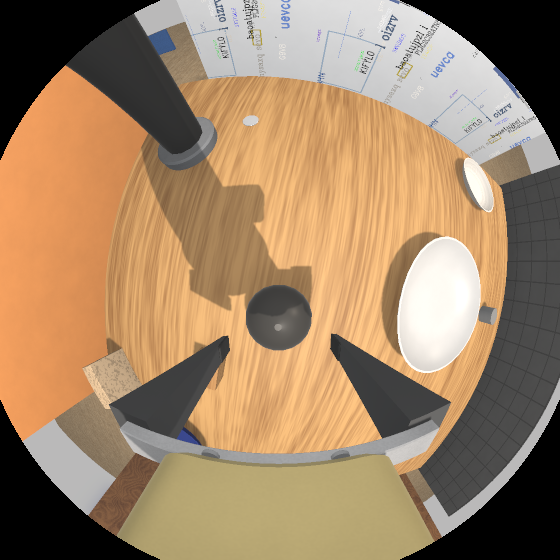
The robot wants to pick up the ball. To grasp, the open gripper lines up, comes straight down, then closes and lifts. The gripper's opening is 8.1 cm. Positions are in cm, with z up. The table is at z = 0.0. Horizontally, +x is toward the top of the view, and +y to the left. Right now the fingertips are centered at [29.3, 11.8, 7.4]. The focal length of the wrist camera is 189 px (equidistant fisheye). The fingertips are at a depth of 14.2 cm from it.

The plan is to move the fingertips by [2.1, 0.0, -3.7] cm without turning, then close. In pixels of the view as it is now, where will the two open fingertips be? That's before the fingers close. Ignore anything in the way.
[238, 308] and [322, 306]

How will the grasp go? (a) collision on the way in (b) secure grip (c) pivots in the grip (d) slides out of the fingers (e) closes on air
b

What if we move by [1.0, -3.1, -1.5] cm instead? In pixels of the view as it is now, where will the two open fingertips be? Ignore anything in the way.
[268, 326] and [360, 322]

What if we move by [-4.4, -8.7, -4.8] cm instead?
[322, 363] and [386, 354]
